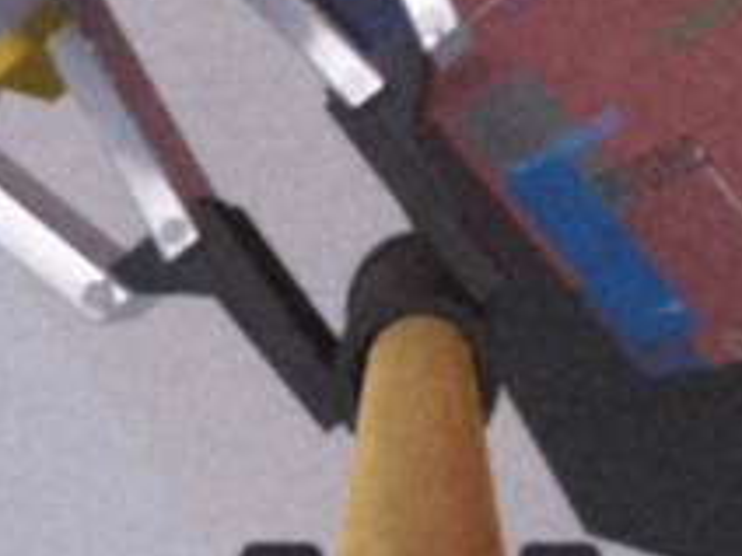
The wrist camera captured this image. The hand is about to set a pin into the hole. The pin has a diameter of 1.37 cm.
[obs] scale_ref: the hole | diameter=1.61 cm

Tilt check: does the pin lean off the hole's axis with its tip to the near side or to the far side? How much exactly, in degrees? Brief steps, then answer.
Tip at (420, 368)
30 mm back along its center line: (420, 459)
If it were straight, that would be at (417, 456)
The difference has a component of 3.0 px to the far side
At about 10.15 px/mm, that's 3.0 / 10.15 = 0.3 mm
Its rear end leans asin(0.3 / 30) = 1° that way, so its tip points to the near side
=> near side, 1°

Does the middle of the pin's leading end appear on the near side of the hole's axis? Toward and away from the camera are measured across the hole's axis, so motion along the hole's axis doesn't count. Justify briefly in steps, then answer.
Tip at (420, 368), hole at (416, 379)
Gap along the axis ≈ 2.2 mm
Pushed straight in, it lands at (420, 363)
Its miss has a component of 16.0 px to the near side
Scale that way ≈ 7.62 px/mm
Offset = 16.0 / 7.62 = 2.1 mm
=> yes
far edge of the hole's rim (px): (413, 440)
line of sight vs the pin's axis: 17°
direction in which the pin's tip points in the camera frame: [-0.01, 0.04, 1.00]
